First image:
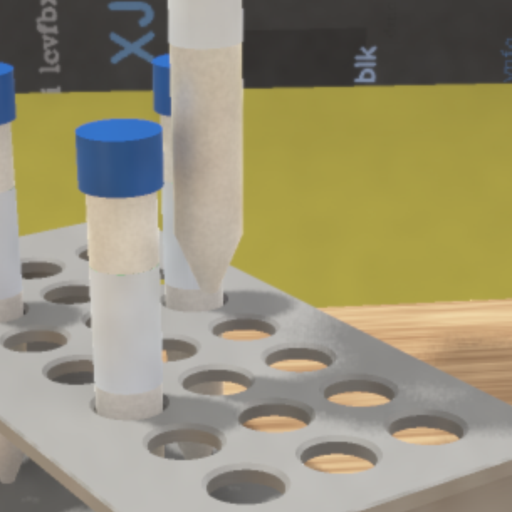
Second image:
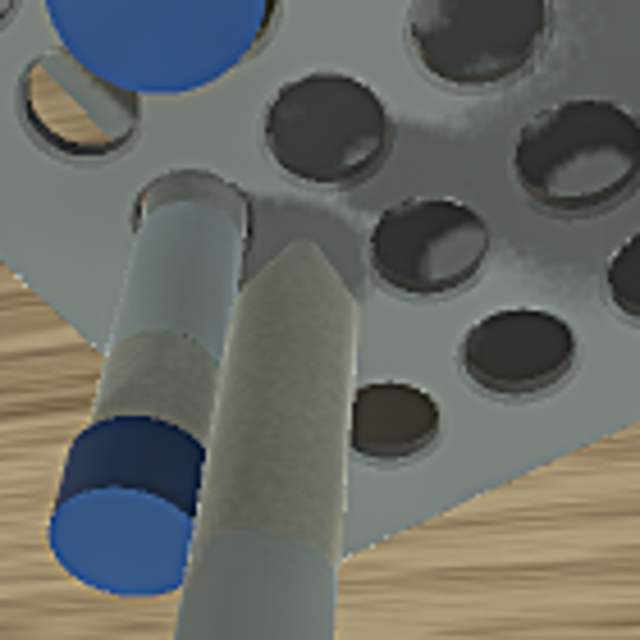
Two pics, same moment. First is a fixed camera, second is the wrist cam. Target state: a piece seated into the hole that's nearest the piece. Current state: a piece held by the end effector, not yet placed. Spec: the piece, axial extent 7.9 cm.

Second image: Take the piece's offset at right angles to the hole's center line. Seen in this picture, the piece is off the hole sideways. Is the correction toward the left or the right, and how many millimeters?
Toward the right, 0.6 mm

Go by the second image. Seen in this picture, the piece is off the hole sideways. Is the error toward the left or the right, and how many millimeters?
Toward the left, 0.6 mm

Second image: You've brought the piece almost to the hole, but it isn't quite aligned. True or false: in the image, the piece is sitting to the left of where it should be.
True

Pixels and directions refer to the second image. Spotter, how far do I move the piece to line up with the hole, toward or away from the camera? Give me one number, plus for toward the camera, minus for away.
+1.7 mm

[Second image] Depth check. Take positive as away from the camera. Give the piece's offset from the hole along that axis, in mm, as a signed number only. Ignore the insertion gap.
+1.7
